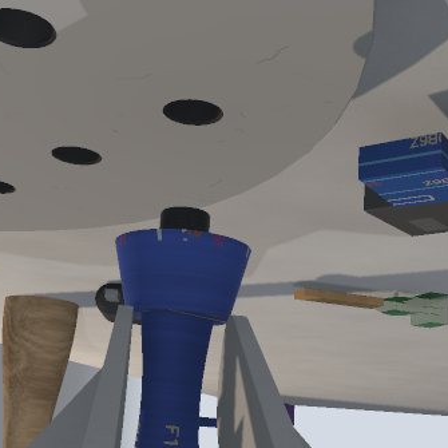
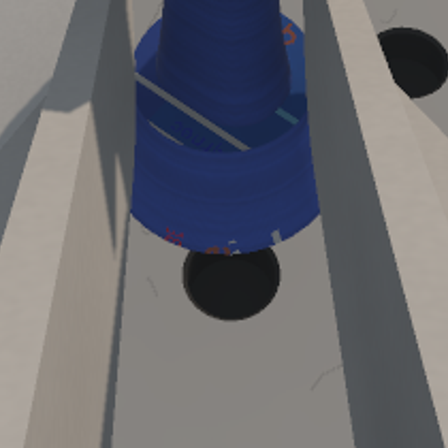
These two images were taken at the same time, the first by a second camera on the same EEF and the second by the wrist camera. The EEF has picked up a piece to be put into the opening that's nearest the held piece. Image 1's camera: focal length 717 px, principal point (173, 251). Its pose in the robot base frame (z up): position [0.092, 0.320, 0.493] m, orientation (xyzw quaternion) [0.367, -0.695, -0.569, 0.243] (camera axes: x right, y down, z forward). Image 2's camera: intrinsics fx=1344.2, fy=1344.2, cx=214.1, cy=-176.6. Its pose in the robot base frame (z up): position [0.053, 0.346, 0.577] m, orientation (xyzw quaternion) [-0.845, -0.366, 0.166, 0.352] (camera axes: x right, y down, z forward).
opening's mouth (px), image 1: (193, 112)
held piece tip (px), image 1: (185, 213)
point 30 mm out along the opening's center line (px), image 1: (179, 278)
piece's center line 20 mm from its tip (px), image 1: (176, 329)
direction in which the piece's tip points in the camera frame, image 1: [0.08, -0.97, 0.23]
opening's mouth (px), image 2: (231, 273)
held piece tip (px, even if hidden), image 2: (226, 177)
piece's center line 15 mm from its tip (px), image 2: (224, 90)
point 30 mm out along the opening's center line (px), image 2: (226, 118)
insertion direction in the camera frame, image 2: [0.02, 0.72, 0.70]
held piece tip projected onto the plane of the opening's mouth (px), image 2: (229, 266)
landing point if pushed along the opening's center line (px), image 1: (193, 114)
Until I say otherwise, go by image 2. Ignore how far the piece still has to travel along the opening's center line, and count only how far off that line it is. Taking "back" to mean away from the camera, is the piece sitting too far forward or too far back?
too far back
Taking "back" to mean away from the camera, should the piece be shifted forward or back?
forward
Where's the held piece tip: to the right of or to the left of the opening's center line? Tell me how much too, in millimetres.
0.2 mm left
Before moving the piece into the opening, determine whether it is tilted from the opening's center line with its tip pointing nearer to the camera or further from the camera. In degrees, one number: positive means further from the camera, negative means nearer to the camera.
0
